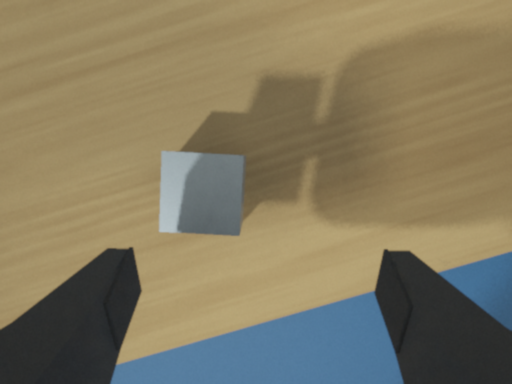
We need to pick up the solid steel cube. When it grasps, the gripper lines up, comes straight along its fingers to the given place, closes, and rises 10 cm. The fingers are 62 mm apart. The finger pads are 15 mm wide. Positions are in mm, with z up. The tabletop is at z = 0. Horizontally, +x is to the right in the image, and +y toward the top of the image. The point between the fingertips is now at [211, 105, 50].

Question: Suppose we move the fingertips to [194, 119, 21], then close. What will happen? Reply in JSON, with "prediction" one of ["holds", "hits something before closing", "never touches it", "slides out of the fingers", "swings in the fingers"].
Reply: {"prediction": "holds"}

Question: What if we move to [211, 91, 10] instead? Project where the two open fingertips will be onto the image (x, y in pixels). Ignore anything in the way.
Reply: [173, 273] and [343, 274]

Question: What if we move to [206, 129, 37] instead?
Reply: [131, 174] and [348, 175]

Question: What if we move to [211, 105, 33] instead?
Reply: [155, 252] and [360, 254]

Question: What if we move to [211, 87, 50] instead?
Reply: [139, 334] and [376, 337]

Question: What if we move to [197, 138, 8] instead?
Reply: [131, 144] and [304, 145]
